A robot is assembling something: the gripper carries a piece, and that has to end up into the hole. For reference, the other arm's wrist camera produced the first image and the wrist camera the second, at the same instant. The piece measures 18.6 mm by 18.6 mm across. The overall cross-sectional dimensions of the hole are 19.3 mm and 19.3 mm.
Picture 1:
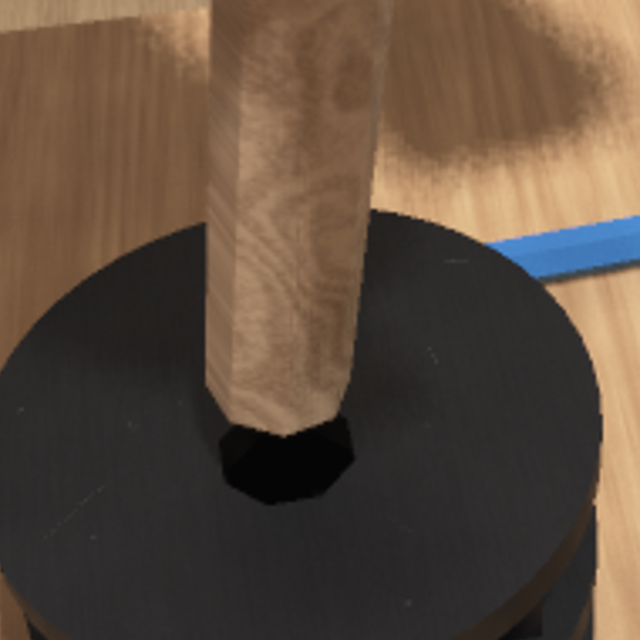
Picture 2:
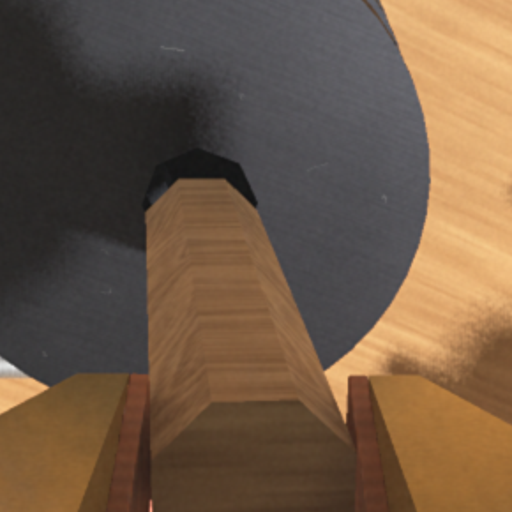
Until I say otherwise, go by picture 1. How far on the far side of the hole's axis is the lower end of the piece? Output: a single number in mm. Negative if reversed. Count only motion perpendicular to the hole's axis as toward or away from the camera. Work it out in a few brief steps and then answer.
Picture 1: tip at [278, 380], hole at [286, 450]
Picture 2: tip at [202, 234], hole at [199, 204]
Let g be the gap along the axis, d the offset away from picture 1's camera, and s the offset to the right in picture 1
s ≈ 0.7 mm
In picture 1 it looks 9.7 mm out along the axis: 0.65 g + 0.76 d = 9.7
In picture 2 it looks 0.9 mm across the axis (right is positive): -0.97 d + 0.23 s = 0.9
Solving: g = 15.8 mm, d = -0.8 mm
Final answer: -0.8
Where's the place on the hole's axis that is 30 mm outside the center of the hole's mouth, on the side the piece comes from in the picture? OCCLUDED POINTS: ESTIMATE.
[258, 305]
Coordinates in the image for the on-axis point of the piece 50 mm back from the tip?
[297, 87]
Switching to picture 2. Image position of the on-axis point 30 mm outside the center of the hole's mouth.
[193, 269]
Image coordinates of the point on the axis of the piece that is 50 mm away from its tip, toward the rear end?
[218, 316]
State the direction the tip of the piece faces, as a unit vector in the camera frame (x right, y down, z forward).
[-0.09, -0.33, 0.94]
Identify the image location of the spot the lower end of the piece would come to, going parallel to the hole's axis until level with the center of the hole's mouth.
[205, 202]
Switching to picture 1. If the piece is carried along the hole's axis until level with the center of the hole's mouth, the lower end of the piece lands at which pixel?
[291, 453]
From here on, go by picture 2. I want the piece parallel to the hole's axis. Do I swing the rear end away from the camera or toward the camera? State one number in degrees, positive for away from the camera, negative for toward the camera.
9
